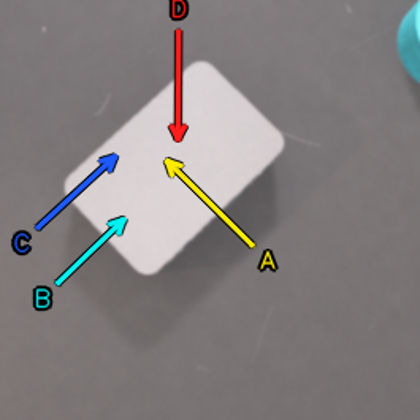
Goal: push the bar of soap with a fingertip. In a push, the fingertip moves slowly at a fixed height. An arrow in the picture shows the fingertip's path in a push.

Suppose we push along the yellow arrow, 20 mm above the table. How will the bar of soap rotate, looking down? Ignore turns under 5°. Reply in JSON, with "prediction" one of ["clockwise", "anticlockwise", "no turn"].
{"prediction": "no turn"}
